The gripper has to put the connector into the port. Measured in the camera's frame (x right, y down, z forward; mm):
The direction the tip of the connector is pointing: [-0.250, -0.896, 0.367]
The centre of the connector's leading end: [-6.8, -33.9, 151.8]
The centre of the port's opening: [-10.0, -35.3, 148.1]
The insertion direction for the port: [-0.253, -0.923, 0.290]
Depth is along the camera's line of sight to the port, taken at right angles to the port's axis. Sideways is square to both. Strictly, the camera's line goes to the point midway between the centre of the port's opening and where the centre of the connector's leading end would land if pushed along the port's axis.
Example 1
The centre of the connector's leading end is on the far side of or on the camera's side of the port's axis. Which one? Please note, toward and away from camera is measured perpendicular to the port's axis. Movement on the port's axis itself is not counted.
Far side
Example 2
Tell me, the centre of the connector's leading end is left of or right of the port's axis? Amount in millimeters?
Right, 3 mm
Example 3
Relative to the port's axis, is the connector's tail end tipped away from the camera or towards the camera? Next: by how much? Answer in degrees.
Towards, 4.7°
